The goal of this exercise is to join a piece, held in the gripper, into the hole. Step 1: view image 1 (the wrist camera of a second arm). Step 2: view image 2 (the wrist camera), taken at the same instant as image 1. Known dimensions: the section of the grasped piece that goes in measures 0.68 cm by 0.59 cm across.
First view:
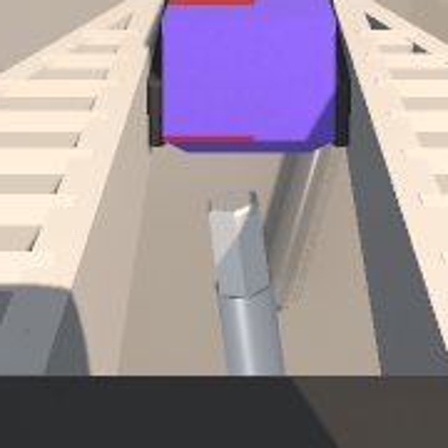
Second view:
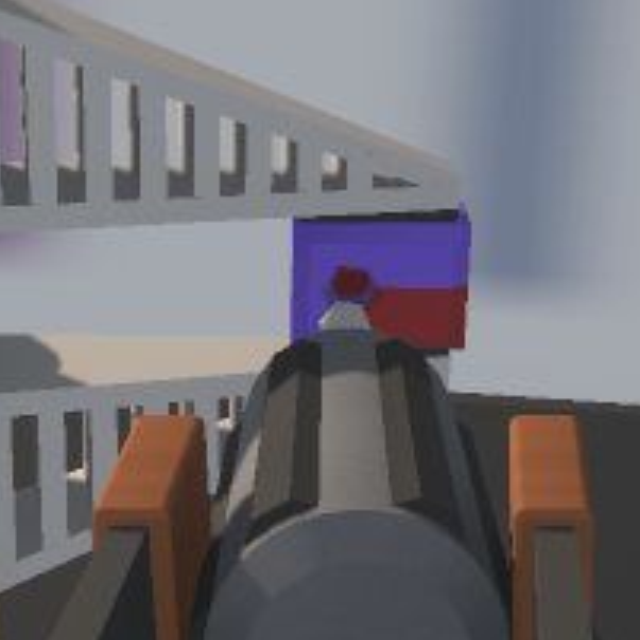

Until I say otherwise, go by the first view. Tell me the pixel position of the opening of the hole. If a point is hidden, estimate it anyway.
(246, 130)
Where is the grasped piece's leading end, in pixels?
(232, 200)
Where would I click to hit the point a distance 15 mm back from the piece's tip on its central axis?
(249, 321)
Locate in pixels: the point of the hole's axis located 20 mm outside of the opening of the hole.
(246, 290)
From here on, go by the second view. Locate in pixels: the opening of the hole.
(352, 293)
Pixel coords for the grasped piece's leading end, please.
(345, 323)
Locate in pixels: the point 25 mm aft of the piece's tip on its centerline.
(346, 364)
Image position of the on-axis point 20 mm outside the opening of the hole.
(357, 342)
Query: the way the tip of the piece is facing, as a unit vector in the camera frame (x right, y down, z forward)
[-0.08, -0.27, 0.96]
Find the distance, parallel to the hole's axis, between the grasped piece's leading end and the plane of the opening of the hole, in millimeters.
8 mm
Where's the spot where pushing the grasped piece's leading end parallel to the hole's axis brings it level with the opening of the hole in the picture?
(343, 304)
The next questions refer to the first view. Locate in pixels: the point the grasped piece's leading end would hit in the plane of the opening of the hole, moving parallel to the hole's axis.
(232, 134)
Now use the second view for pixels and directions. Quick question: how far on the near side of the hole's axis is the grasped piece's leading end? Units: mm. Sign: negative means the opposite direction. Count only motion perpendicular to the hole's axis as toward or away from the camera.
-1
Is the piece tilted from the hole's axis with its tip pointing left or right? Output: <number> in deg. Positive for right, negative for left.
1
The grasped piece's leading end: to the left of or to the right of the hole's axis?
left
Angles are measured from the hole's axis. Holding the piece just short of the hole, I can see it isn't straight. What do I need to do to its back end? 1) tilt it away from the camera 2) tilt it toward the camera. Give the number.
1
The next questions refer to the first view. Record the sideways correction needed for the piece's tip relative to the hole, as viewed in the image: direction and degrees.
Right, 8°
